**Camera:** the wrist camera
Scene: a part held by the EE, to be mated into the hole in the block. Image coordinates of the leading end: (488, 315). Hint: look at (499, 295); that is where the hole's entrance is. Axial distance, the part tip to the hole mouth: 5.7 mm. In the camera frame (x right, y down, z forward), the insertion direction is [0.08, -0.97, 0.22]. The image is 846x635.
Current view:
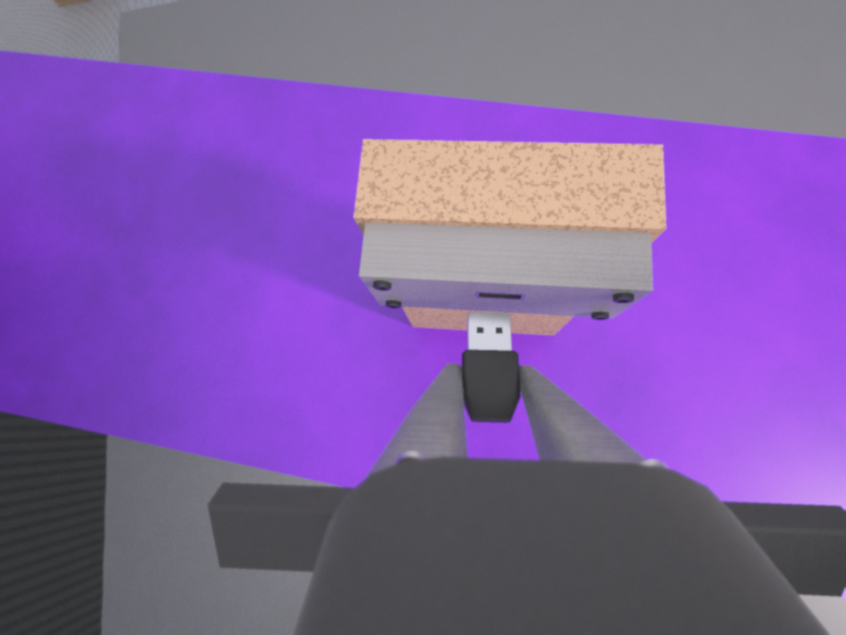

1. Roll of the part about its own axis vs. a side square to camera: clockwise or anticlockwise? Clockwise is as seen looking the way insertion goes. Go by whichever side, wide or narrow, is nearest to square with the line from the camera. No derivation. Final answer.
Clockwise
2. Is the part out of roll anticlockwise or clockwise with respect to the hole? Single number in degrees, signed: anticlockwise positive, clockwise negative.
-2
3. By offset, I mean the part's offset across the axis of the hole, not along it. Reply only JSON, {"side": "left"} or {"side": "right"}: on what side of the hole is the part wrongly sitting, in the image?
{"side": "left"}
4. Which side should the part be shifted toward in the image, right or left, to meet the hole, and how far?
Right, 3 mm
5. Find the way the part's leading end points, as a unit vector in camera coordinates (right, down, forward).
[0.04, -0.91, 0.41]
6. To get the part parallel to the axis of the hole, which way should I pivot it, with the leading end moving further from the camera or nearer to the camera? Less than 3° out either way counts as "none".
Nearer
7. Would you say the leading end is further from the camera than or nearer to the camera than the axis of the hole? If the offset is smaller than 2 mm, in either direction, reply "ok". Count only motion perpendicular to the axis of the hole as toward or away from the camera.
ok
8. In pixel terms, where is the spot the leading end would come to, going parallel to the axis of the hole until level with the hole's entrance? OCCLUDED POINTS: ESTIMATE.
(489, 296)
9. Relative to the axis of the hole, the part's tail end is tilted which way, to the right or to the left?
Right
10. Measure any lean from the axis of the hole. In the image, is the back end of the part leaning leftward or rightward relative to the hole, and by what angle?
Rightward, 4°
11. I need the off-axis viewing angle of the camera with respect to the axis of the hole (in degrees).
74°
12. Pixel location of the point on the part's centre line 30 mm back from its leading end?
(490, 418)
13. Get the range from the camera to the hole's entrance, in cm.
13.3 cm
